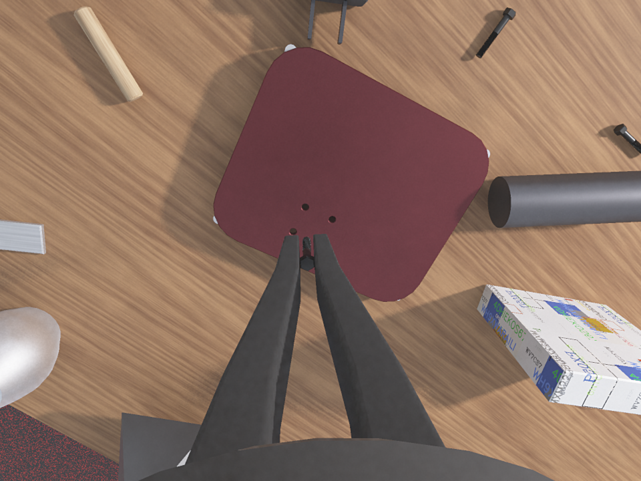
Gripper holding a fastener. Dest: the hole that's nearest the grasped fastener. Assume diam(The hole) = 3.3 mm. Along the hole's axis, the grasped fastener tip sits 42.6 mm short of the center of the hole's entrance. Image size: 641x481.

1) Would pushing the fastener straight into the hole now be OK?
Yes. It's lined up and straight, so push it straight in.
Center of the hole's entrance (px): (305,207)
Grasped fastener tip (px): (306,240)
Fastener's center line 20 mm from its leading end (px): (307,262)
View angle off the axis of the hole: 16 degrees
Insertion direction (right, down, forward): [-0.05, -0.35, 0.93]
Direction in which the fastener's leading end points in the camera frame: [-0.04, -0.36, 0.93]
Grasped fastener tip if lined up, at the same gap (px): (306,239)
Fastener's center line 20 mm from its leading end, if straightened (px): (307,262)
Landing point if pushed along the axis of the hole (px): (304,207)
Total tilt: 0 degrees
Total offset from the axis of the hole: 0.2 mm
